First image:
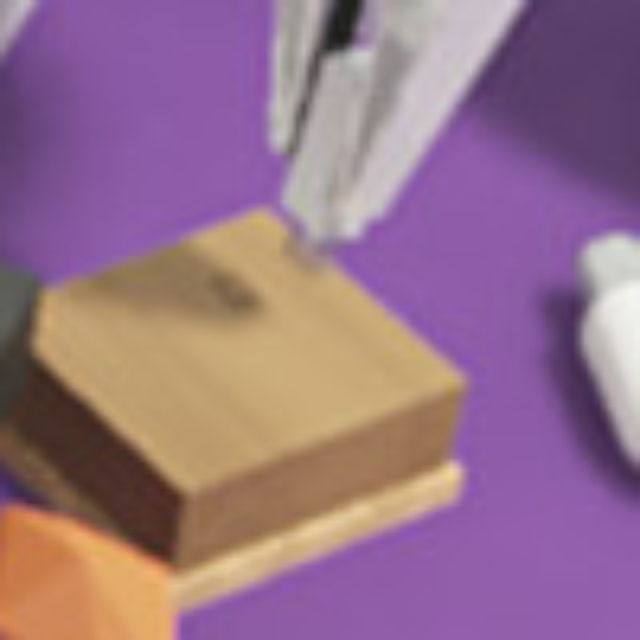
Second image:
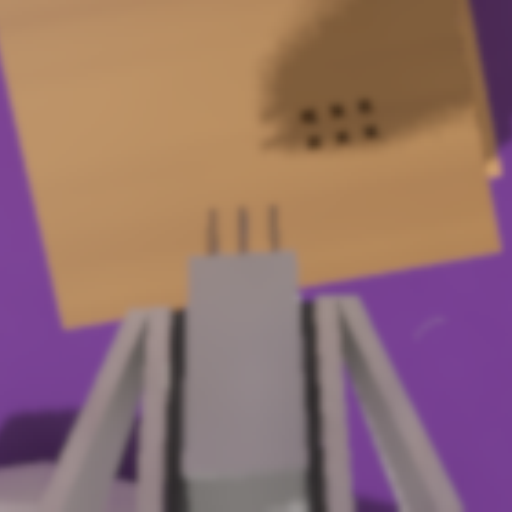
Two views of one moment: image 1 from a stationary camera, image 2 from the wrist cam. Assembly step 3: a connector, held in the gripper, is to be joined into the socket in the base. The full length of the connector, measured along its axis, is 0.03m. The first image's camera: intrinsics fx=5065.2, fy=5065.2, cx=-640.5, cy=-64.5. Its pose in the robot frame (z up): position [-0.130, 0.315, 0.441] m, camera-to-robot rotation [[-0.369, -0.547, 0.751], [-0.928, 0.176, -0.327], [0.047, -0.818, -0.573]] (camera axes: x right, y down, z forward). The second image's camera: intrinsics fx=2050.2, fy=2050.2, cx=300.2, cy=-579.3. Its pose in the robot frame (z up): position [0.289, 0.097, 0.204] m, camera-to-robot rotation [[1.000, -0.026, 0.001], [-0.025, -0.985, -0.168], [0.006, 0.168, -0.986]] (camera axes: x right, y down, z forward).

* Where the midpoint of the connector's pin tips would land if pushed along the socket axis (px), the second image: (246, 164)
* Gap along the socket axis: 9 mm
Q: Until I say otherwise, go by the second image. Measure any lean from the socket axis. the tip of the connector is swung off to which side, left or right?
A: left
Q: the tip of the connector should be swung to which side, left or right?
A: right
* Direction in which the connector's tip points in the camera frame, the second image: [-0.04, -0.29, 0.96]
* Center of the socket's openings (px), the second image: (339, 125)
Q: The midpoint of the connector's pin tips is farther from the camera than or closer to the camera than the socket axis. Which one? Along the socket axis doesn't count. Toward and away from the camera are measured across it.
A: Farther
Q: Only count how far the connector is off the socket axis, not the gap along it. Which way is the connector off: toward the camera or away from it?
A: Away from the camera, 4 mm.
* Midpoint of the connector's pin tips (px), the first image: (305, 267)
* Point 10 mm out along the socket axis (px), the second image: (342, 186)
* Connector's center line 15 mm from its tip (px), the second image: (245, 354)
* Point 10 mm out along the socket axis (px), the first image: (248, 230)
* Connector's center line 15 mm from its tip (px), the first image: (335, 169)
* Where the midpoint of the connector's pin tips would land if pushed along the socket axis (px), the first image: (293, 325)
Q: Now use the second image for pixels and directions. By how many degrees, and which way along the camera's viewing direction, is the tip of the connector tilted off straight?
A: 7° toward the camera
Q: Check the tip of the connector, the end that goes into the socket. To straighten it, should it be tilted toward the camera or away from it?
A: Away from it
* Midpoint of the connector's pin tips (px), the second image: (243, 223)
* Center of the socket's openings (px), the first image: (236, 291)
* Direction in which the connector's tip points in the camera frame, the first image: [-0.15, 0.85, 0.51]
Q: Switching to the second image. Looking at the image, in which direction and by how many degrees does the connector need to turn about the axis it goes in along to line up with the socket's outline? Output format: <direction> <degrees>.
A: counterclockwise 8
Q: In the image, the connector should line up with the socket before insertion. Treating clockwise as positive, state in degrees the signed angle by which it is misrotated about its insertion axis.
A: +8°
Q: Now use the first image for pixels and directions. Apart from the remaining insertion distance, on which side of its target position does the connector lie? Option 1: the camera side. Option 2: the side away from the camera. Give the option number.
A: 1
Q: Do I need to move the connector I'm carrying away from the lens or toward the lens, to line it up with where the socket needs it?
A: I need to move it away from the lens.
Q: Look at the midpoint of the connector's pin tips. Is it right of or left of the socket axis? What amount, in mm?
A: 8 mm right
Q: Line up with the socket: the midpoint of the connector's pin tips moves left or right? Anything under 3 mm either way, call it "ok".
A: Left
